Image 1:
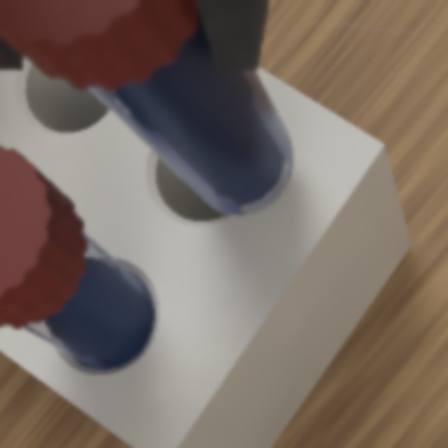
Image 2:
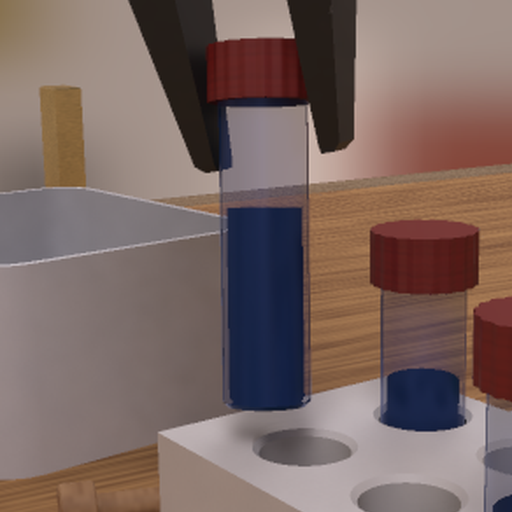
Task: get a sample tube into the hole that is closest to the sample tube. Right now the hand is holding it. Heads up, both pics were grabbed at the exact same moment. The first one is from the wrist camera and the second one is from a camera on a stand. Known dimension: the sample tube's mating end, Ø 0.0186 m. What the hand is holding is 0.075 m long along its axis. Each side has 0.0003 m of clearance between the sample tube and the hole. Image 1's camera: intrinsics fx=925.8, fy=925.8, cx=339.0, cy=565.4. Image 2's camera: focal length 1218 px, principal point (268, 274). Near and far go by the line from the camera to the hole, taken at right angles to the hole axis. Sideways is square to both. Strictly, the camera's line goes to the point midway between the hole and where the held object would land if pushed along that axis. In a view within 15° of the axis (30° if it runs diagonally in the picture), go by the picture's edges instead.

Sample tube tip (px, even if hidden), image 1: (241, 160)
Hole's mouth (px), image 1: (203, 166)
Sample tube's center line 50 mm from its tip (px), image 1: (143, 29)
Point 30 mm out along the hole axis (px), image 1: (136, 71)
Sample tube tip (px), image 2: (267, 405)
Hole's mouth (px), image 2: (305, 446)
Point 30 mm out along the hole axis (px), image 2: (303, 305)
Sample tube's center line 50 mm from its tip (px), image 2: (264, 166)
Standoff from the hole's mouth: 7.1 mm
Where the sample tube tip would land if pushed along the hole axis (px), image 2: (267, 436)
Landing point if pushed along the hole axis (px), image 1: (252, 179)
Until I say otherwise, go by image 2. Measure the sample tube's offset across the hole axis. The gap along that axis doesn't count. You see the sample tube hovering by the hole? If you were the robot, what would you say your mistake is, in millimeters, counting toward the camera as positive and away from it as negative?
-5.9 mm
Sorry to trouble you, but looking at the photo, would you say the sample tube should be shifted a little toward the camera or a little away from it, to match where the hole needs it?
toward
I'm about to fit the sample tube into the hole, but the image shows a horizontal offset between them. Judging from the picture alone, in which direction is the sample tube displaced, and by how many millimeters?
Left, 7.7 mm.
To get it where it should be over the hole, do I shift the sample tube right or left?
right
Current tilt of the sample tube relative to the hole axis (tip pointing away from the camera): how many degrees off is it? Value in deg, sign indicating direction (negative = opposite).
-10
